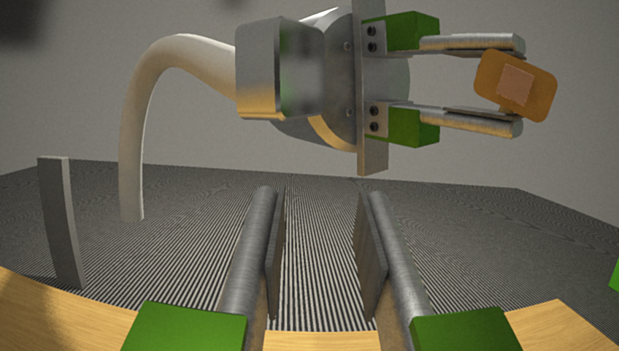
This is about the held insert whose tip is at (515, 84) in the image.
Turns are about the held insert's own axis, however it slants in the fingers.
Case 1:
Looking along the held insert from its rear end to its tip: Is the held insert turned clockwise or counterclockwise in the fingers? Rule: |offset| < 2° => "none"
counterclockwise
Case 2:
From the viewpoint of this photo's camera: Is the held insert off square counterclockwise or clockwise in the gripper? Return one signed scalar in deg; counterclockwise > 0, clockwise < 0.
-18
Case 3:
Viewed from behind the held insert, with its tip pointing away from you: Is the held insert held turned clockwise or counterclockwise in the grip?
counterclockwise
